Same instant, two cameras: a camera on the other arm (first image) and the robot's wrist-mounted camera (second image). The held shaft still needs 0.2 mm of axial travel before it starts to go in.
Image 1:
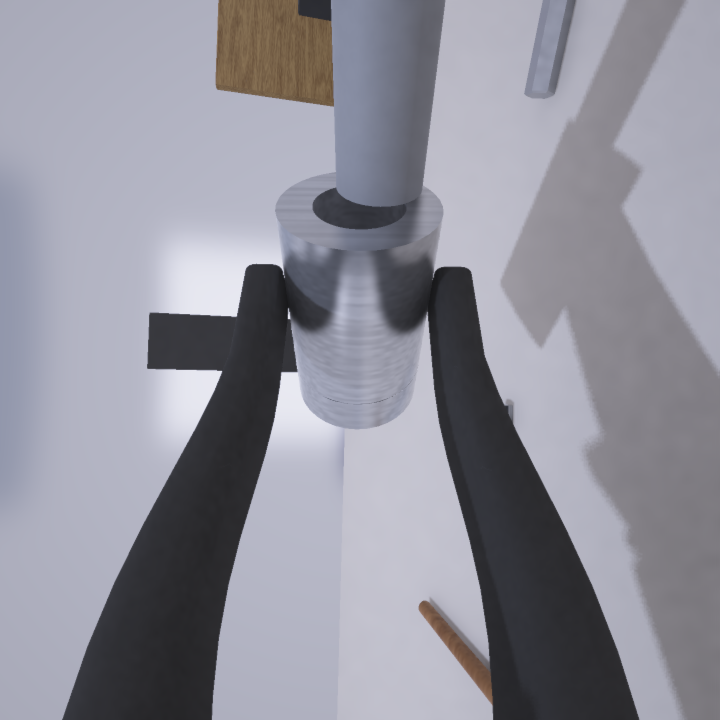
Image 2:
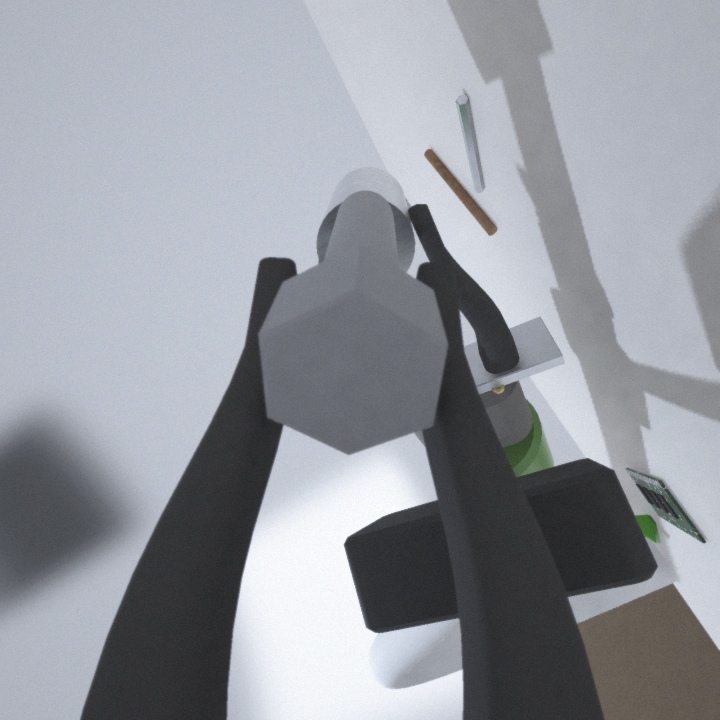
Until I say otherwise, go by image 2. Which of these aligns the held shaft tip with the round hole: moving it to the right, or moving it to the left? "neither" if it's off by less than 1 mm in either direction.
neither
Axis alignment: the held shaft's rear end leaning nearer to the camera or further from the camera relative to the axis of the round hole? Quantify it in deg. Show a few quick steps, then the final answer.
If it were straight, the held shaft would be seen about 15° from end-on
It's seen about 15° from end-on
Its rear end leans 15 - 15 = 0°
Answer: 0°
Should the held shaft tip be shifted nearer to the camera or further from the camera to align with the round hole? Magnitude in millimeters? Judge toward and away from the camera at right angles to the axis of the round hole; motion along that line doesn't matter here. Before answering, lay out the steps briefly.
Image 2: tip at x=365, y=220, round hole at x=365, y=248
Image 1: tip at x=379, y=186, round hole at x=359, y=205
Let g be the gap along the axis, d the offset away from image 2's camera, and s the offset to the right in image 2
s ≈ -0.7 mm
In image 2 it looks -7.0 mm out along the axis: 0.32 g + 0.95 d + 0.01 s = -7.0
In image 1 it looks 3.1 mm out along the axis: 0.9 g - 0.38 d - 0.23 s = 3.1
Solving: g = 0.1 mm, d = -7.4 mm
Answer: 7.4 mm further
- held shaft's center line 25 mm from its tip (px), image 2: x=362, y=252
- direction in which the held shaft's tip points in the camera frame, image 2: [0.03, -0.55, 0.83]
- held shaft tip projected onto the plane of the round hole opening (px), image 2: x=365, y=220
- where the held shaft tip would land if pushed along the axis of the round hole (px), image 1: x=379, y=187
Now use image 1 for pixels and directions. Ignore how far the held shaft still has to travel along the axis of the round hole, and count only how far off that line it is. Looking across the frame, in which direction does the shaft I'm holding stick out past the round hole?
To the right.
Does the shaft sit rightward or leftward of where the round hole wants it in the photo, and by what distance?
Rightward, 3.2 mm
